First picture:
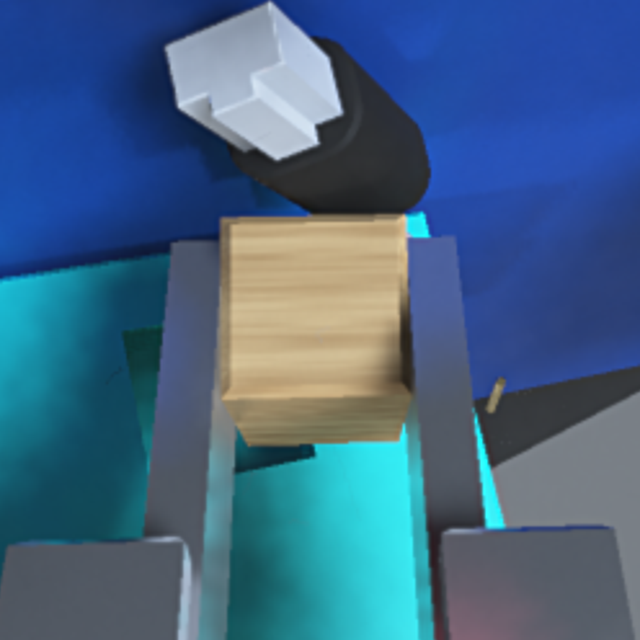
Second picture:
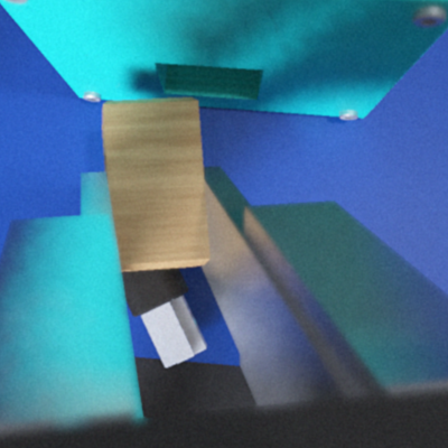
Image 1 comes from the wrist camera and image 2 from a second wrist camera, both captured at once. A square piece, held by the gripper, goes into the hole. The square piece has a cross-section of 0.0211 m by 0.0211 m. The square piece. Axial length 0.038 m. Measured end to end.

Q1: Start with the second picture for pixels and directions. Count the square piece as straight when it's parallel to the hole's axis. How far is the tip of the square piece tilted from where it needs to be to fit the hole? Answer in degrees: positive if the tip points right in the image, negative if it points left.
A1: -9.6°

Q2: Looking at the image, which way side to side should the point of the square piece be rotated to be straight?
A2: Right

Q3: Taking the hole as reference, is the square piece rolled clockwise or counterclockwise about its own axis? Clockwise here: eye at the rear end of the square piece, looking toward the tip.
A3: Clockwise

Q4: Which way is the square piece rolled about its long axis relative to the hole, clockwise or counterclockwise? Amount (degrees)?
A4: 11.7° clockwise
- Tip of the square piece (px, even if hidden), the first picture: (322, 371)
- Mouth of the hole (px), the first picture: (219, 394)
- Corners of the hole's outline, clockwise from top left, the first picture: (121, 331), (281, 303), (316, 457), (153, 491)
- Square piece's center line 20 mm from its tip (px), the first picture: (319, 339)
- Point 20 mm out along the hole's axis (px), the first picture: (227, 359)
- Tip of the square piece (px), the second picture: (146, 110)
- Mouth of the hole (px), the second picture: (209, 82)
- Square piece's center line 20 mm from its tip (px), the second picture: (152, 193)
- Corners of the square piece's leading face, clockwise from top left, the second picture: (107, 100), (191, 97), (180, 119), (106, 122)
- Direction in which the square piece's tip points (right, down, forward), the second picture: [-0.07, -0.99, 0.08]
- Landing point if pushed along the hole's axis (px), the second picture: (150, 76)
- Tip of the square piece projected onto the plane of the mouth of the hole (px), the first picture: (314, 385)
